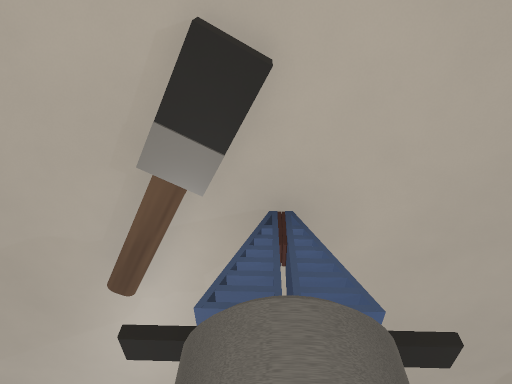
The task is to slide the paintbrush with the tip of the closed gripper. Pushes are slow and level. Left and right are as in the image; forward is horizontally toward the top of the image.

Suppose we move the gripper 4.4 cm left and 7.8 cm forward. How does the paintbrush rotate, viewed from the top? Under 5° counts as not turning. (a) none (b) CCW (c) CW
b
